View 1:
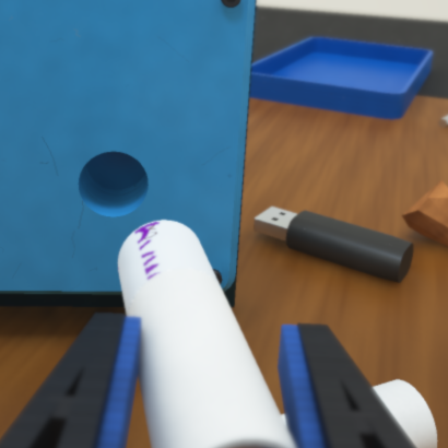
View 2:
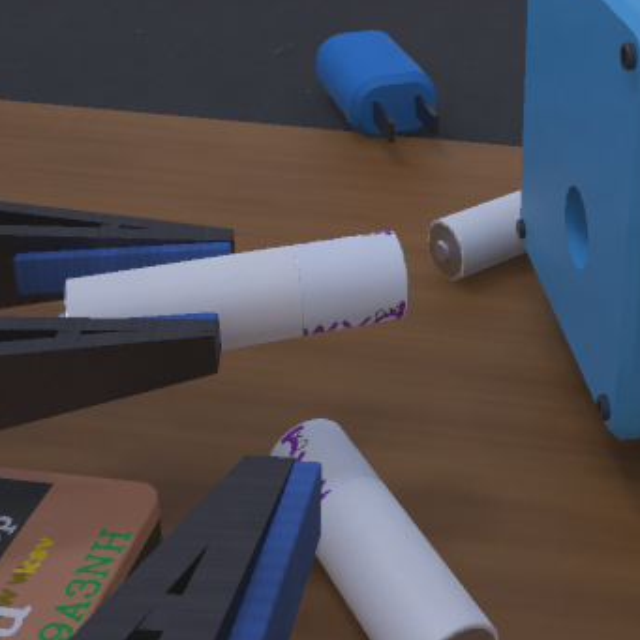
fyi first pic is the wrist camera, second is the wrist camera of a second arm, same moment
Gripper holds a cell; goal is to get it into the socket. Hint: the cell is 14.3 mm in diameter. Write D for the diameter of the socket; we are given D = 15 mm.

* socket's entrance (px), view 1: (113, 184)
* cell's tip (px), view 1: (160, 259)
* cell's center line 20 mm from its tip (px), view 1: (182, 326)
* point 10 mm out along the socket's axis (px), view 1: (110, 203)
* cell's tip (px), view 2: (397, 273)
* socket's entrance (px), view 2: (576, 227)
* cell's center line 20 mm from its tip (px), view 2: (274, 294)
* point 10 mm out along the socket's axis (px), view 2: (522, 232)
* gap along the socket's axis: 33 mm
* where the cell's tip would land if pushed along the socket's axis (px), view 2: (591, 254)
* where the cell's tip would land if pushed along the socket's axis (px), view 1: (158, 184)
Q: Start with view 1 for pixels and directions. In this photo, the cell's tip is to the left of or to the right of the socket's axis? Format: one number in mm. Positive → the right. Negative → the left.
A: 10
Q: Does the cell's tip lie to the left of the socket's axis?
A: no
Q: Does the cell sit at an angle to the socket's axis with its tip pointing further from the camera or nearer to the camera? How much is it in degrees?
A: 1° further
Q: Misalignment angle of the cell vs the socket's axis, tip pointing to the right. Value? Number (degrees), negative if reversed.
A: -8
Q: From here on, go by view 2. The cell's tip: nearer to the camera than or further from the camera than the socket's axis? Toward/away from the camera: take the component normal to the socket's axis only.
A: nearer
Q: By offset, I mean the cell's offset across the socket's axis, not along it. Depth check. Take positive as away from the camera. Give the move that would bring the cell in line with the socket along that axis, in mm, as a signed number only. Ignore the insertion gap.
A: +8
